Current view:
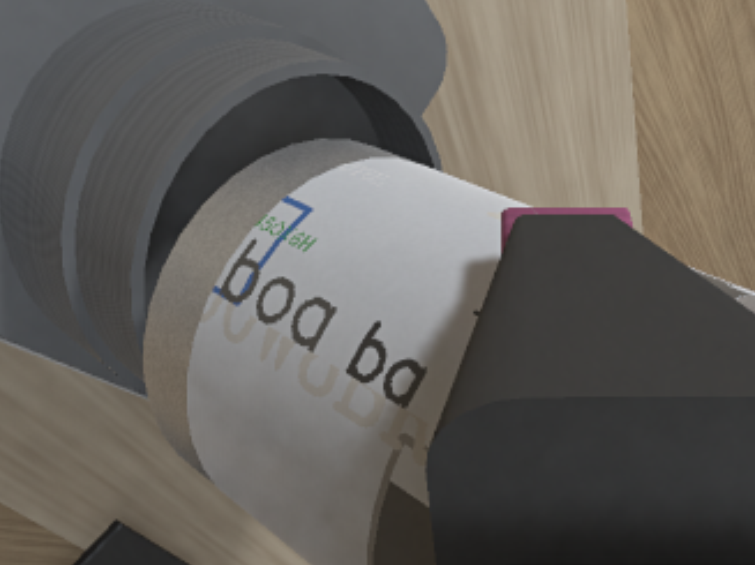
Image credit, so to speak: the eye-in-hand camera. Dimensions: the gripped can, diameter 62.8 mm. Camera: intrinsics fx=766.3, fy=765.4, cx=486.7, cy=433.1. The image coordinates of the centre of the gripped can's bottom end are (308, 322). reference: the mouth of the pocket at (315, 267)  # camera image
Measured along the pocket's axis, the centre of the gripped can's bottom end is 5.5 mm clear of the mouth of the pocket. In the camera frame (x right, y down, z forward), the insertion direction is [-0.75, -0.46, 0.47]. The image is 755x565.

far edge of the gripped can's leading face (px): (399, 369)
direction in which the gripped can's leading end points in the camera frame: [-0.75, -0.44, 0.49]
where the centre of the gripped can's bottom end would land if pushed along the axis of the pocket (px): (289, 310)
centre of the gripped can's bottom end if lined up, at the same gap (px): (335, 279)
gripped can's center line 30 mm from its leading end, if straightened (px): (432, 396)

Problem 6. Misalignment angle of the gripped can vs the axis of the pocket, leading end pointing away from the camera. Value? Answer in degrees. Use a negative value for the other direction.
1

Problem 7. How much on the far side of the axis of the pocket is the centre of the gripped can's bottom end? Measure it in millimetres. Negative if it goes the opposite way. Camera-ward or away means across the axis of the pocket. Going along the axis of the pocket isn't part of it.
-0.5

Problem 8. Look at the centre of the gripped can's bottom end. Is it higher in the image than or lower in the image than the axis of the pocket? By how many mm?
lower, 8.8 mm

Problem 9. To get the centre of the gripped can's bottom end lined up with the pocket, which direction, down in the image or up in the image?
up

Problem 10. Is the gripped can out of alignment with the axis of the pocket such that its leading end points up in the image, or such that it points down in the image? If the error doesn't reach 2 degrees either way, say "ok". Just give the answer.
ok
